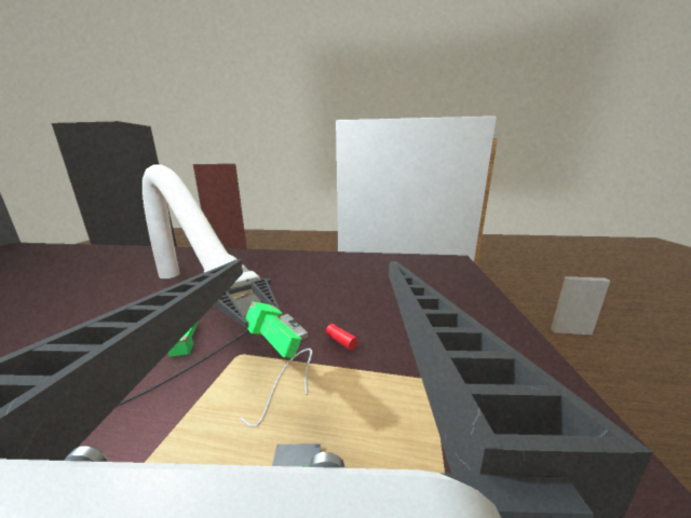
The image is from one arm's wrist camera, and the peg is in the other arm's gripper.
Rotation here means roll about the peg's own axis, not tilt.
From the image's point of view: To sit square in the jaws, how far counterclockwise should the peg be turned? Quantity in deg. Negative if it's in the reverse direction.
+29
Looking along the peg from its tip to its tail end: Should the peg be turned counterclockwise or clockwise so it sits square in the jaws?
counterclockwise
